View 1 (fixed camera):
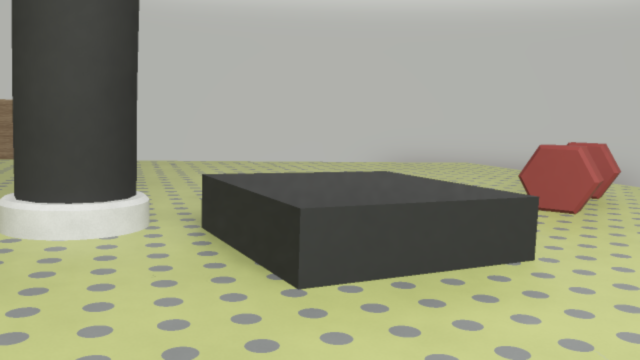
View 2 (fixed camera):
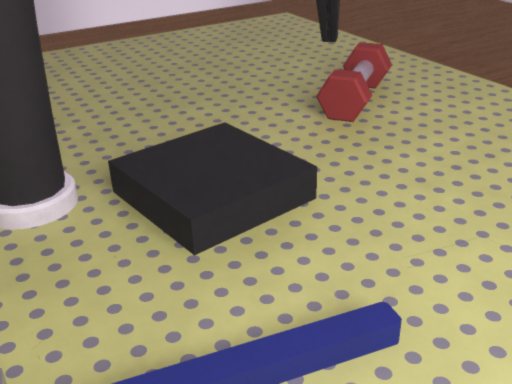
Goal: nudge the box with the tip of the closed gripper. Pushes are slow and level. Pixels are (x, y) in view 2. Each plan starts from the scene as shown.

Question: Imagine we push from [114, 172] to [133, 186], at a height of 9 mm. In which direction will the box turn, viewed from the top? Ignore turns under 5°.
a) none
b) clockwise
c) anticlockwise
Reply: c

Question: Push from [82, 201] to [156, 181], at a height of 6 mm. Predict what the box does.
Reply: It slides, and turns clockwise by about 15° (seen from above).

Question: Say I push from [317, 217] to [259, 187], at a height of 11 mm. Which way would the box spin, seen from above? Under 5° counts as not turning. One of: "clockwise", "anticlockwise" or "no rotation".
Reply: anticlockwise

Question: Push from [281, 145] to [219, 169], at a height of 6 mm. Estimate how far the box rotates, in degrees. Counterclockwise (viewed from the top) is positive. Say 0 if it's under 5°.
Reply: 16

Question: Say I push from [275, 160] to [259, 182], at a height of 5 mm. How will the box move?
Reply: It slides, and turns clockwise by about 15° (seen from above).

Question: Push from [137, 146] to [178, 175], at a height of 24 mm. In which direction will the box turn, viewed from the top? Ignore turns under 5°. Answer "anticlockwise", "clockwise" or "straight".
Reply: anticlockwise

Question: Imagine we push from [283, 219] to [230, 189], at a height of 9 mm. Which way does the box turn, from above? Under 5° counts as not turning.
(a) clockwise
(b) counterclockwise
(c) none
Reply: b

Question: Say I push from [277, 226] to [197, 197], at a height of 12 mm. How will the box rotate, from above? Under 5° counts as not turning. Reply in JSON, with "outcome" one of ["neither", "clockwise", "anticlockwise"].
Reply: {"outcome": "clockwise"}

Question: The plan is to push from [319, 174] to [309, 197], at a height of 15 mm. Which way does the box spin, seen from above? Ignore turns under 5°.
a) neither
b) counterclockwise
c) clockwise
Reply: c

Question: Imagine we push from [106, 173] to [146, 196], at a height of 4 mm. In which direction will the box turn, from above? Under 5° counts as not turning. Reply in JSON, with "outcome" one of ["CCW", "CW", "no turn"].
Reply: {"outcome": "CCW"}
